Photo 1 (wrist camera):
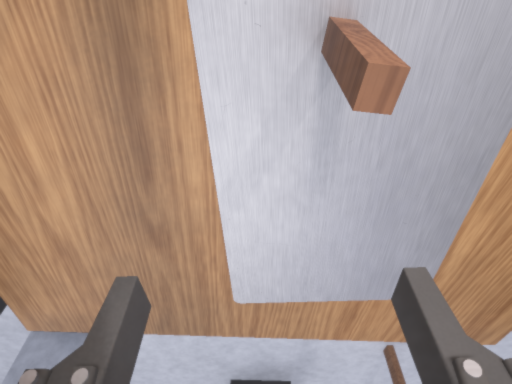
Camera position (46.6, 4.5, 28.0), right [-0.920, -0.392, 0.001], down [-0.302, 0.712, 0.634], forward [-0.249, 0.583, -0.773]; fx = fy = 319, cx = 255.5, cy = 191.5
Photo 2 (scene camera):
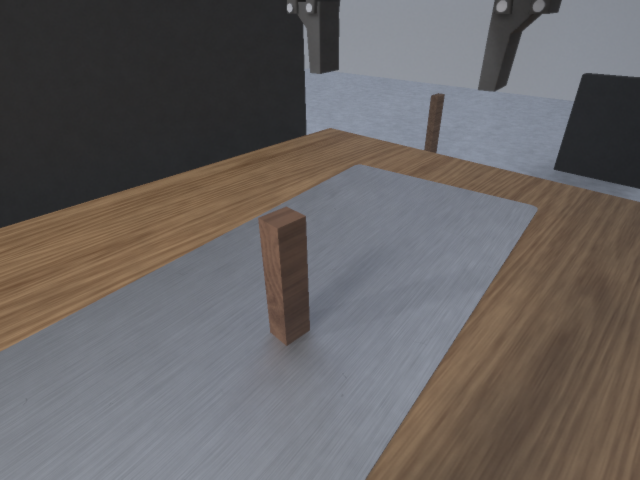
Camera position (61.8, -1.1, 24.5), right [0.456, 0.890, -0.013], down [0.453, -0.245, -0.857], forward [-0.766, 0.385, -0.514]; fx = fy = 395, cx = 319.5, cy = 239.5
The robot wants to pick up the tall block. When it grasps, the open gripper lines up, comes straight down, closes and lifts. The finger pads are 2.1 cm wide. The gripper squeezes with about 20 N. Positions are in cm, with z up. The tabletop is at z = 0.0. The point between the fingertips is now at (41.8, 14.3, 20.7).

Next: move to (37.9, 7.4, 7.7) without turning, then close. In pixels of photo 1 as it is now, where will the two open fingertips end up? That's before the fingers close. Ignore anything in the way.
(286, 63) and (450, 54)

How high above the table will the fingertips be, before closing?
7.7 cm

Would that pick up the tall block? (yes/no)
yes
